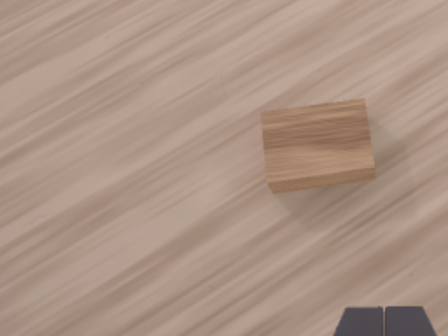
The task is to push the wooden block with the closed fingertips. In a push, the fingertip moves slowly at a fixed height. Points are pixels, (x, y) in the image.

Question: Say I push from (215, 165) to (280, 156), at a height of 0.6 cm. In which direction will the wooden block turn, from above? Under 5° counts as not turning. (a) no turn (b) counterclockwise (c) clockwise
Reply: a

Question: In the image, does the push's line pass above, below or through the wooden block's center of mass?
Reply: Through it

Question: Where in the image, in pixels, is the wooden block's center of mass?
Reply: (318, 146)

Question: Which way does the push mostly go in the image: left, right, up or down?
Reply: right
